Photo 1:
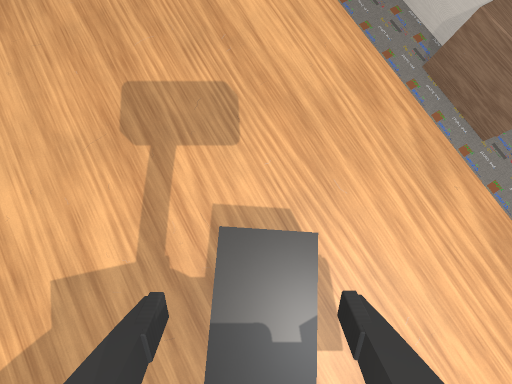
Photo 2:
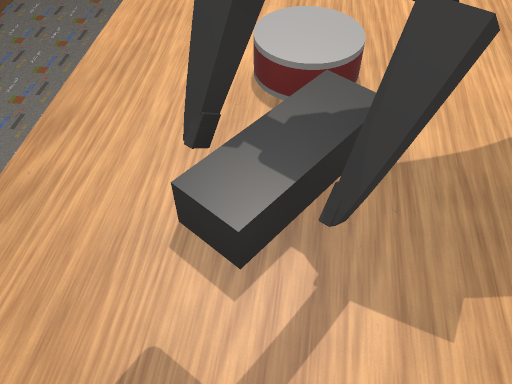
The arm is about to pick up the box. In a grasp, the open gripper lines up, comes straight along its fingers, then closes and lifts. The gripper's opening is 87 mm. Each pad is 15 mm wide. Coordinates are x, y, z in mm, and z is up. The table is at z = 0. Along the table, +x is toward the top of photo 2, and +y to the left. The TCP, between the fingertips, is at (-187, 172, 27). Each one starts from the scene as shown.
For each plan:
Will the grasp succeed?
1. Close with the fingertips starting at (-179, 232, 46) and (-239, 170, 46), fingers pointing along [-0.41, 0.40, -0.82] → No
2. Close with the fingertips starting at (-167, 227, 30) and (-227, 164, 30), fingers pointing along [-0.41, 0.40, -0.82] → Yes
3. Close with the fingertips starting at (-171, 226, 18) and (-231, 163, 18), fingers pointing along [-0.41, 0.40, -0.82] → Yes
